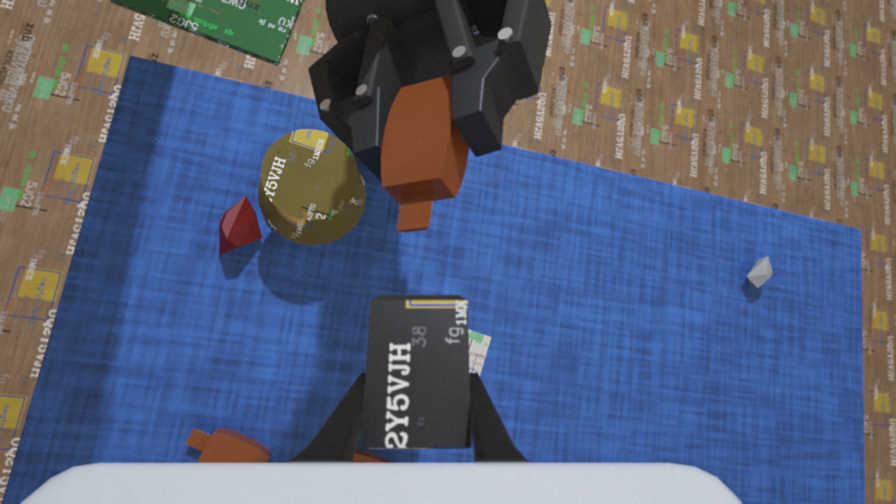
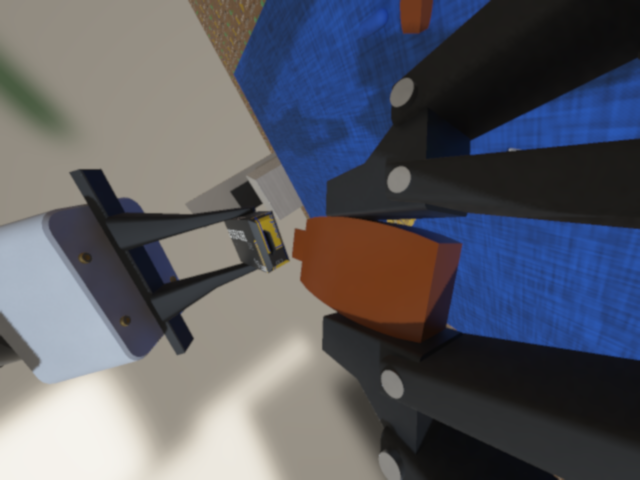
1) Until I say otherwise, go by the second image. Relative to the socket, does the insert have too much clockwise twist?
Yes.
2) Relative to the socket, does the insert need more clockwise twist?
No.
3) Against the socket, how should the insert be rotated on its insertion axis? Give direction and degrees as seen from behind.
Anticlockwise 24.4°
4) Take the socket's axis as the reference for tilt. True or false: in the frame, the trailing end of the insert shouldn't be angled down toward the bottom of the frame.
True
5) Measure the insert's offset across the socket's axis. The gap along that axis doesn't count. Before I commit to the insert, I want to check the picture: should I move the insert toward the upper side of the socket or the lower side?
Move it toward the lower side in the picture.
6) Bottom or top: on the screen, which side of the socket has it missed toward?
top
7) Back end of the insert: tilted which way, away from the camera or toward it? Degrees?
Away from the camera, 3.3°
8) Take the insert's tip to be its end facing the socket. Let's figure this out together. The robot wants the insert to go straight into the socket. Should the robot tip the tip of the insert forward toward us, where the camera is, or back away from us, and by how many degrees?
Back away from us, 3.3 degrees.
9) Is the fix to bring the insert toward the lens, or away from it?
Away from the lens, 0.7 mm.
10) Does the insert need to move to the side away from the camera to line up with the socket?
Yes
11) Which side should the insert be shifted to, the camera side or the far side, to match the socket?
The far side, 0.7 mm.
